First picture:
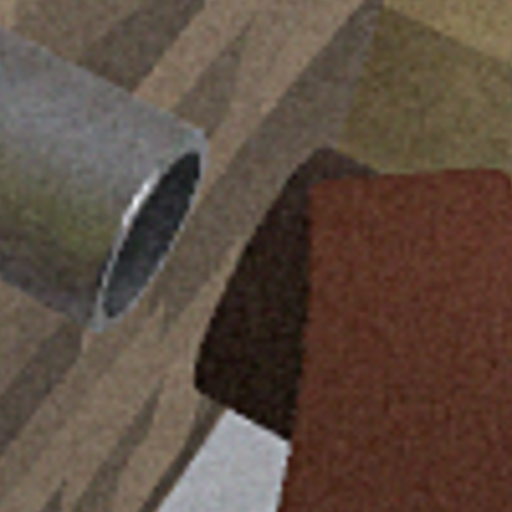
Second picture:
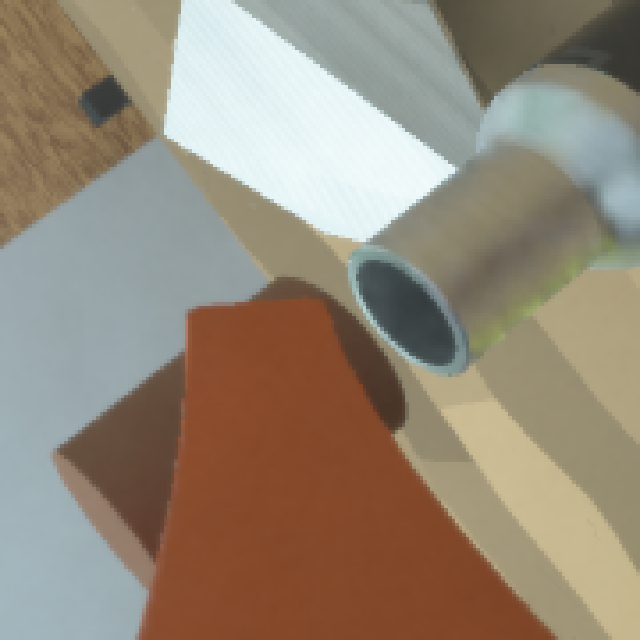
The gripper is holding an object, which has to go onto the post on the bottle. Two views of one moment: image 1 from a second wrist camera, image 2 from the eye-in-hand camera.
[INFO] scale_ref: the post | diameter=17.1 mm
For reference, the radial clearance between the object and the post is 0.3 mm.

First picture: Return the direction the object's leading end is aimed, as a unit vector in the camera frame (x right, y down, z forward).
[-0.85, -0.46, 0.25]
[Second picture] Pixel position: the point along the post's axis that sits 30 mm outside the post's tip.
[190, 487]
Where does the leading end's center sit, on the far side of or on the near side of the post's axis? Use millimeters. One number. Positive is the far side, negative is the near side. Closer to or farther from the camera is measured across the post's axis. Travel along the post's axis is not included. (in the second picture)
0.9
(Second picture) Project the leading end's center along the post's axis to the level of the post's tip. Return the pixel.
[393, 306]
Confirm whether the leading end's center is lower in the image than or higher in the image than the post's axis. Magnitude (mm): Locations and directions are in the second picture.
higher, 1.3 mm
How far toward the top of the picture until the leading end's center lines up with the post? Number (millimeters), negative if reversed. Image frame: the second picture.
-1.3
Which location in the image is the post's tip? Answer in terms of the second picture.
[404, 313]
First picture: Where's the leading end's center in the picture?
[261, 268]
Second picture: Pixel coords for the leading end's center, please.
[336, 353]
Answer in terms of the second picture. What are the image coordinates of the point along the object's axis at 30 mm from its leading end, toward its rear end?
[117, 530]
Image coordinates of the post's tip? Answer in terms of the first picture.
[153, 233]
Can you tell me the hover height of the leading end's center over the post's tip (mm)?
8.4 mm
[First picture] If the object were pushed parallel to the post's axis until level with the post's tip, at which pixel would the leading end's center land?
[162, 215]
